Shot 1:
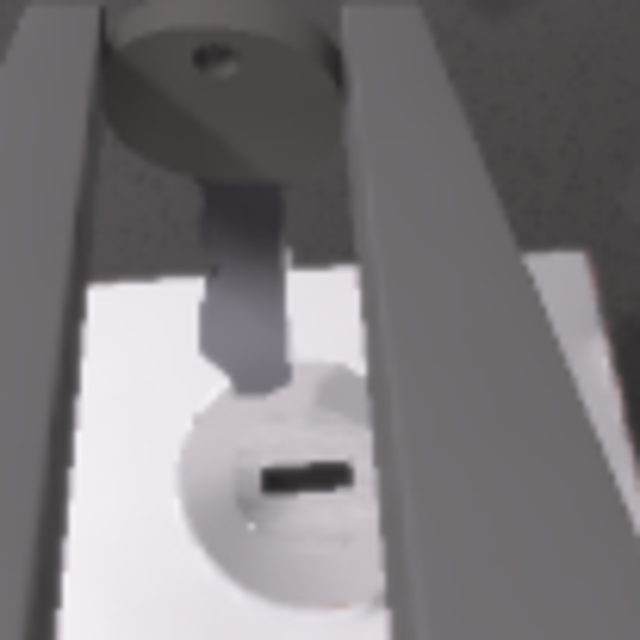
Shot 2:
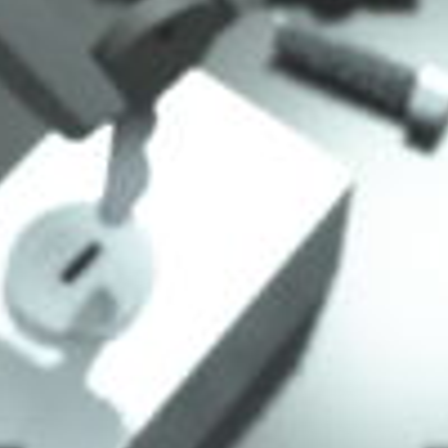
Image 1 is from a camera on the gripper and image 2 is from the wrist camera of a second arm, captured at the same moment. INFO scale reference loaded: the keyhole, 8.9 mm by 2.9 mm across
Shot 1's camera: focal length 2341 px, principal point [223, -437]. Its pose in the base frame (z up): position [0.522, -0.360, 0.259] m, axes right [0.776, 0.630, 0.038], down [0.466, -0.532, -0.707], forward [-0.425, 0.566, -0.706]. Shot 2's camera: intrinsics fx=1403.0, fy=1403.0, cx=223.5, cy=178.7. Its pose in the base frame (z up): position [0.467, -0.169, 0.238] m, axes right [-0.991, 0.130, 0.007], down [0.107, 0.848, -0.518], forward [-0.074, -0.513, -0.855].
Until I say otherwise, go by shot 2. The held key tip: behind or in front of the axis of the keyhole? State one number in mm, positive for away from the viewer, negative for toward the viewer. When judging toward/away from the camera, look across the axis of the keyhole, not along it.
0.6
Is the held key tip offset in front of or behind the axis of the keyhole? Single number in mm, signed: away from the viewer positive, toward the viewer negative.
0.6
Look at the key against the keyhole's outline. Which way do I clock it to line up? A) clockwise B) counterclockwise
B
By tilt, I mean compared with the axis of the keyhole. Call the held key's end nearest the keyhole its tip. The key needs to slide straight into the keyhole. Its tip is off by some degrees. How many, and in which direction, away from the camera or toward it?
2 degrees, away from the camera.
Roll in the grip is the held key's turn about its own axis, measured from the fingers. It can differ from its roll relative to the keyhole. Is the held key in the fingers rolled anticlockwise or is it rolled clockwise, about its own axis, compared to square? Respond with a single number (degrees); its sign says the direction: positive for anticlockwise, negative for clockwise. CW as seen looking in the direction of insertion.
-7
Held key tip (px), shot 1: [249, 385]
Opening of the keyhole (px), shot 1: [307, 478]
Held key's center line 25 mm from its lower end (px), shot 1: [235, 226]
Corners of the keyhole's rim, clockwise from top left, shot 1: [259, 467], [351, 459], [355, 489], [263, 496]
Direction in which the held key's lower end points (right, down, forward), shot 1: [0.05, 0.78, 0.63]
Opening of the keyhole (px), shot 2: [81, 263]
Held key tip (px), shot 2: [121, 218]
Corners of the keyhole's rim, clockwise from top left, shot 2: [92, 239], [106, 248], [70, 287], [56, 277]
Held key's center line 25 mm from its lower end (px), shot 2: [137, 131]
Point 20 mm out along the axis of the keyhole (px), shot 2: [70, 199]
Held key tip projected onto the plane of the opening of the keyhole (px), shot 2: [125, 253]
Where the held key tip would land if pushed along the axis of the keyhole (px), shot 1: [243, 438]
